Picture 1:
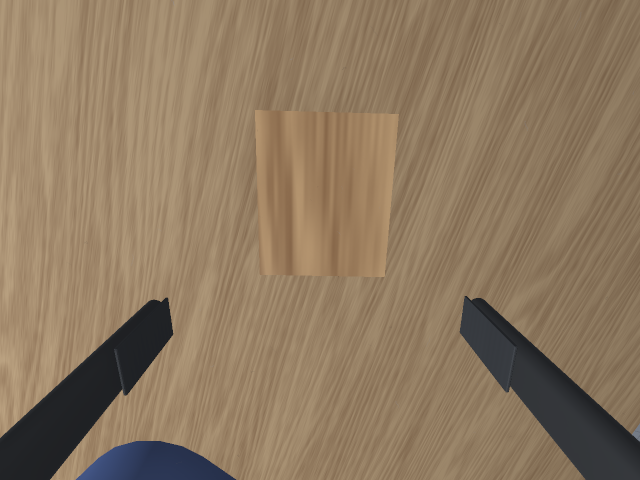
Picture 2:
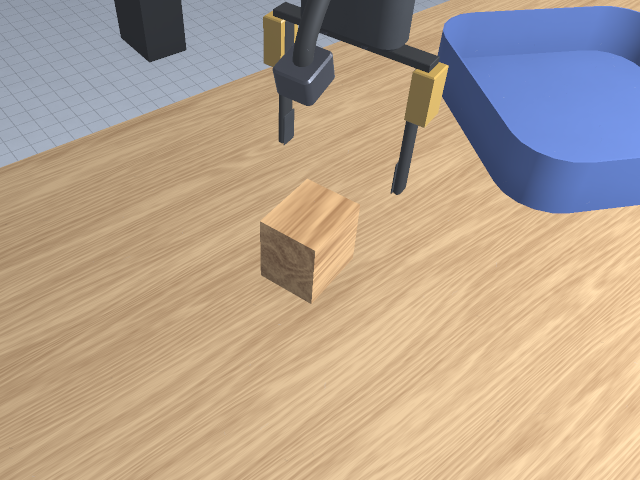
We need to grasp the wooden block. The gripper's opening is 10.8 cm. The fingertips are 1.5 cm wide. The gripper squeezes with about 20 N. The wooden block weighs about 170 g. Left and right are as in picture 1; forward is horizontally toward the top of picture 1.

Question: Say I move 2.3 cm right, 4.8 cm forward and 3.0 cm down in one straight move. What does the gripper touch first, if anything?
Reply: Nothing
